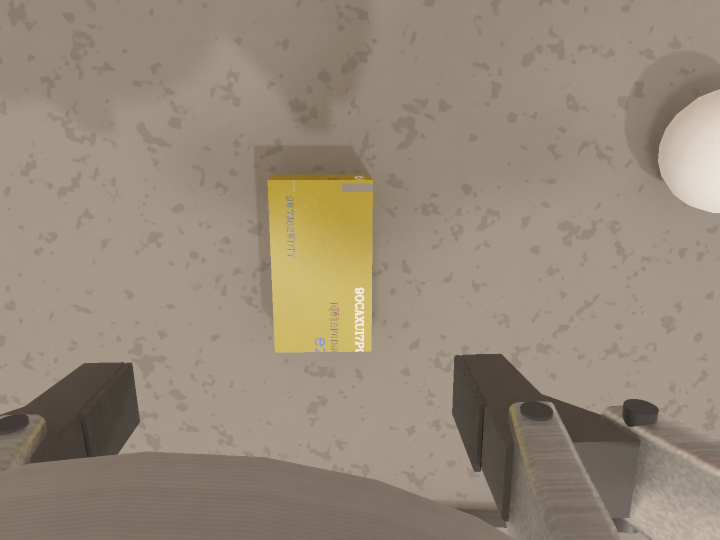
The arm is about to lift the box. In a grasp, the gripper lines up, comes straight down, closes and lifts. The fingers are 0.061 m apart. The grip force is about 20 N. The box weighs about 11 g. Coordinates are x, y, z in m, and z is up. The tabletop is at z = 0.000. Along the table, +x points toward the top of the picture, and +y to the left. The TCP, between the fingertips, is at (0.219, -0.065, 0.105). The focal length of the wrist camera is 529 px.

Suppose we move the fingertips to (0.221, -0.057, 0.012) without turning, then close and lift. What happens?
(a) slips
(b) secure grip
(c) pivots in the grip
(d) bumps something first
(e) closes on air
b
